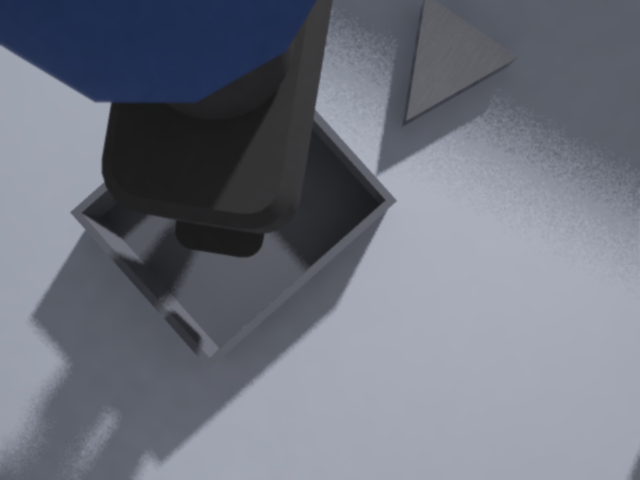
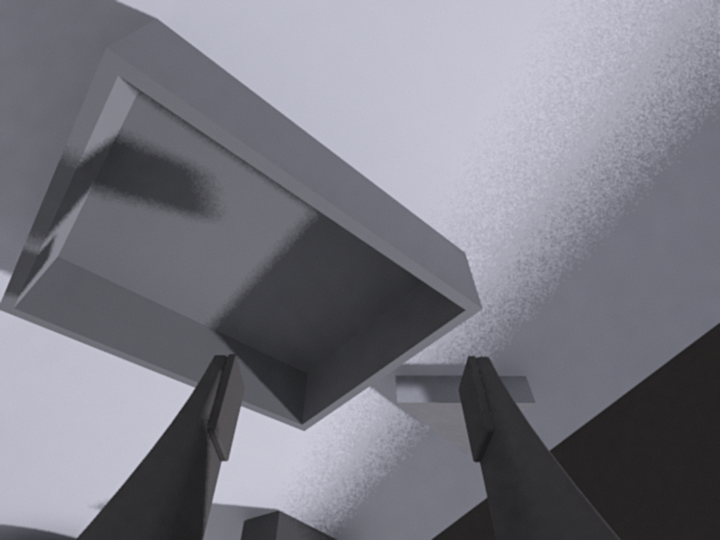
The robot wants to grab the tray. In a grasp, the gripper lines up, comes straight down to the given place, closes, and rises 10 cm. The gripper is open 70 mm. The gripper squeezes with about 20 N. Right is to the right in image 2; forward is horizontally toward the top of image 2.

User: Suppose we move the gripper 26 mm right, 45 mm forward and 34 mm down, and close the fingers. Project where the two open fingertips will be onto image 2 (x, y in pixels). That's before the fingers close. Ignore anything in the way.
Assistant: [321, 191] and [548, 194]

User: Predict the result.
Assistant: A finger hits the tray on the way in.

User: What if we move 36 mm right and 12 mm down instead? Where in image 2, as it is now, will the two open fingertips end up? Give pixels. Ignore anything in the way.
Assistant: [354, 340] and [560, 341]

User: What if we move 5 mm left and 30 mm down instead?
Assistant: [245, 303] and [435, 304]

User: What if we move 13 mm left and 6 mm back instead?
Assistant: [205, 383] and [420, 384]

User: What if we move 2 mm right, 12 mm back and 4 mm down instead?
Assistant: [257, 383] and [462, 384]

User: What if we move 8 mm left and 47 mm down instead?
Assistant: [244, 274] and [420, 275]

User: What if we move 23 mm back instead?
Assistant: [253, 411] and [452, 412]

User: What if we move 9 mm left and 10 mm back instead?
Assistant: [217, 389] and [429, 390]
